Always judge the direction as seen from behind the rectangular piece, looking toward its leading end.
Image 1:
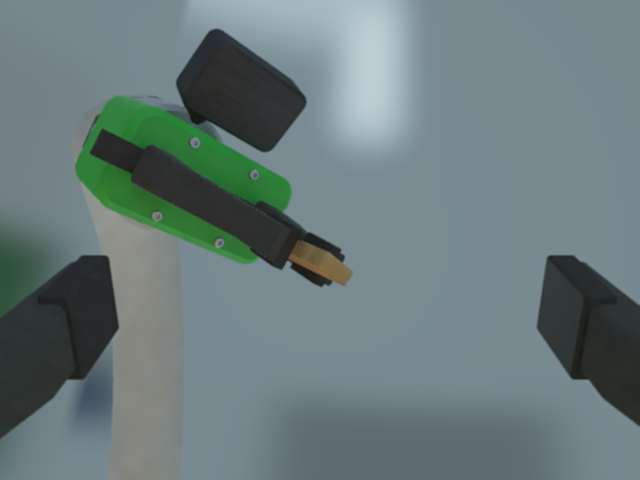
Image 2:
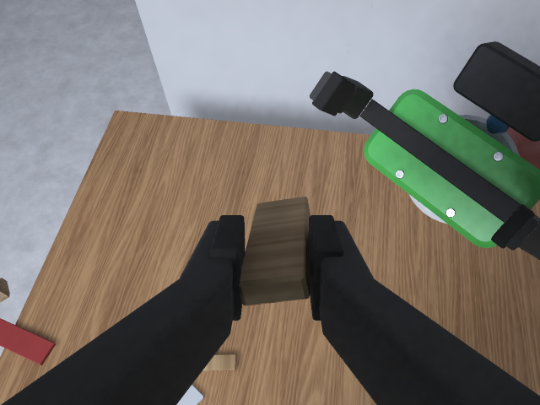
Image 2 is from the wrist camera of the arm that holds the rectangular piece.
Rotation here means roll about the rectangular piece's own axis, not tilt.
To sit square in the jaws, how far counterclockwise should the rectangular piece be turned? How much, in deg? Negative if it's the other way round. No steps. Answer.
-11
